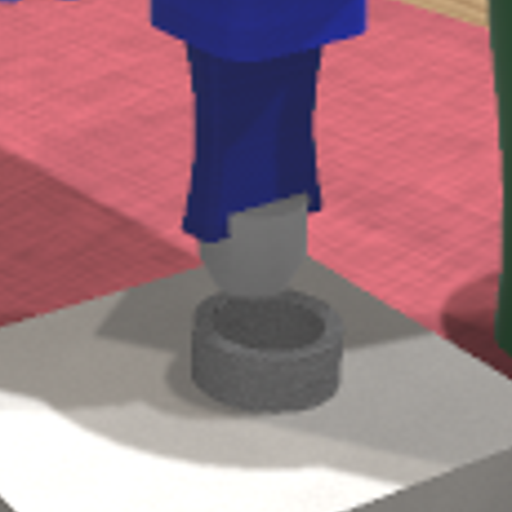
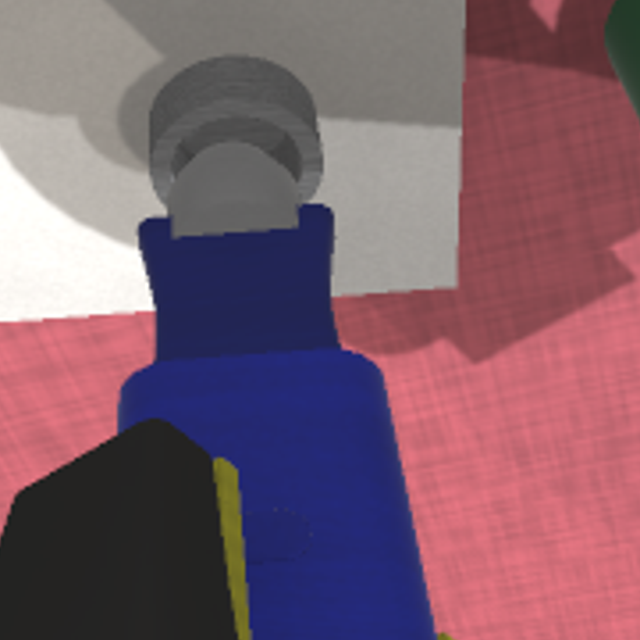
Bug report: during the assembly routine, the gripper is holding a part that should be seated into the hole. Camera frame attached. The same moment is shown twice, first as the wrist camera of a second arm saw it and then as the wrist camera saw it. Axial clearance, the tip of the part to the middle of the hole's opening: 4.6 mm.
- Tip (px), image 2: [231, 177]
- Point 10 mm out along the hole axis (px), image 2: [243, 234]
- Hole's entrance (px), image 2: [236, 169]
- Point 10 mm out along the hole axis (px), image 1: [272, 252]
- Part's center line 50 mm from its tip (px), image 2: [271, 614]
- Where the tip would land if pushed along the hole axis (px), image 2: [228, 148]
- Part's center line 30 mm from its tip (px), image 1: [256, 60]
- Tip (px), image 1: [251, 281]

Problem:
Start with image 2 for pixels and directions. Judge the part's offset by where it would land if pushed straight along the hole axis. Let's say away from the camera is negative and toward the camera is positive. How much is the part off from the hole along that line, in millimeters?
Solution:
+3.0 mm

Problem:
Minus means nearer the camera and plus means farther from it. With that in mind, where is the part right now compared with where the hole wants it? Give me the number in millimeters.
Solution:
-3.0 mm

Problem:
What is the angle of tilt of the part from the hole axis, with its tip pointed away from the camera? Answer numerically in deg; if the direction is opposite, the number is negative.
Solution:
+2.9

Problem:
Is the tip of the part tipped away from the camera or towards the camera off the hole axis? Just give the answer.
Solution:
Away
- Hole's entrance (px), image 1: [268, 322]
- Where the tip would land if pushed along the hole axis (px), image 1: [249, 313]

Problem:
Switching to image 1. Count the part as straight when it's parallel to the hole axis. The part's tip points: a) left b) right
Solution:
b

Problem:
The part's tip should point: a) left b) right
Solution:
a
